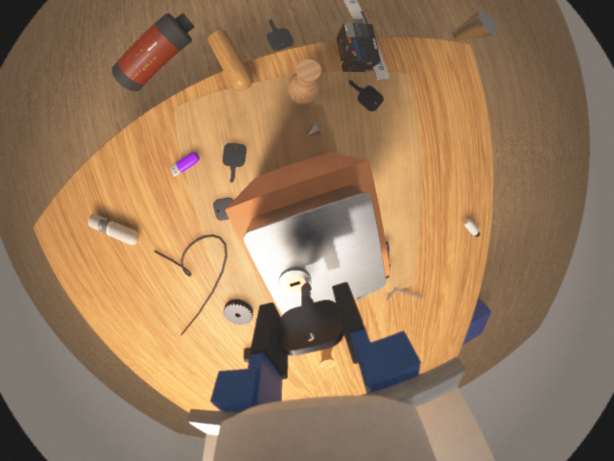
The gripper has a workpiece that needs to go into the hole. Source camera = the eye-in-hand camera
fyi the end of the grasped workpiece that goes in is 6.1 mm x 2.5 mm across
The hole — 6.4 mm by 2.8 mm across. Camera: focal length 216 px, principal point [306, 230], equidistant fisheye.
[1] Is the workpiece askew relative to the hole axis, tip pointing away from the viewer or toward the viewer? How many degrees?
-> 4° away

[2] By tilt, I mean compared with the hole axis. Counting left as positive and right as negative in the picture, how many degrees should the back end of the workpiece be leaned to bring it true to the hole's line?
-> -2°

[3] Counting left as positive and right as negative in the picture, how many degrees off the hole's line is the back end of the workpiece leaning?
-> 2°
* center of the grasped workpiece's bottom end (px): [306, 284]
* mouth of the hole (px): [295, 283]
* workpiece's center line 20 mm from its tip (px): [308, 307]
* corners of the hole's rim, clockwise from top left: [288, 283], [299, 280], [301, 284], [290, 287]
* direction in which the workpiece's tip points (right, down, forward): [-0.05, -0.33, 0.94]
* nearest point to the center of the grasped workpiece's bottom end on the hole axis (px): [295, 285]
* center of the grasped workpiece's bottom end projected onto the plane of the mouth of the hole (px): [306, 283]
